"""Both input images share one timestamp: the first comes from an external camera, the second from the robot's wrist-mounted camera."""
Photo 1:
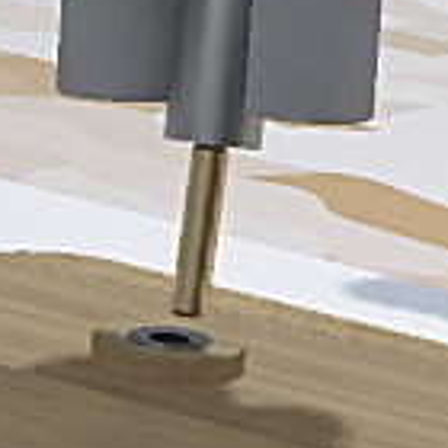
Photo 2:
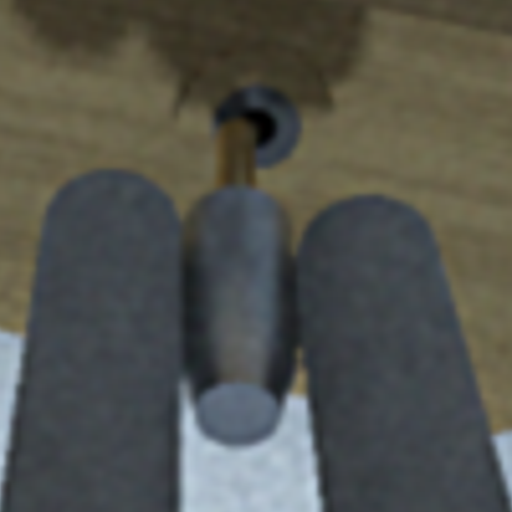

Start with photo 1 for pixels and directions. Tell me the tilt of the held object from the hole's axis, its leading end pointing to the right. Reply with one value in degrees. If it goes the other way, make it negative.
-3
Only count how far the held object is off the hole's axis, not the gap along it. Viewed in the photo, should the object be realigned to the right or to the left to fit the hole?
Left
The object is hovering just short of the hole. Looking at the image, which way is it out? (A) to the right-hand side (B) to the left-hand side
A
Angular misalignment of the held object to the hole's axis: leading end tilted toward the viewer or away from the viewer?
Toward
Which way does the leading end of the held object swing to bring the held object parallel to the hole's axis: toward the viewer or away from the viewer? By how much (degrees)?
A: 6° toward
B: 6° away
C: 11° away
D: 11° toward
C
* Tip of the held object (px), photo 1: [188, 316]
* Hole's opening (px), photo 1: [169, 338]
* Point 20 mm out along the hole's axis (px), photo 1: [185, 151]
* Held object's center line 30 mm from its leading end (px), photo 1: [226, 30]
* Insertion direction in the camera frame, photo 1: [-0.10, 0.99, 0.13]
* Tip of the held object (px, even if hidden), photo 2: [236, 134]
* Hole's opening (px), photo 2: [256, 127]
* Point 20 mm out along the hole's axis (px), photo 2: [252, 199]
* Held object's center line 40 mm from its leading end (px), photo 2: [237, 387]
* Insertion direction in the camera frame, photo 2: [0.13, -0.37, 0.92]
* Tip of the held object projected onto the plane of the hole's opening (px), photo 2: [236, 125]
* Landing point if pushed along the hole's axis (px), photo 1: [185, 342]
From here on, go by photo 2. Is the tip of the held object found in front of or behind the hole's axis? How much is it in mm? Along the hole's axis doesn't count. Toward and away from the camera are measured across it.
0 mm
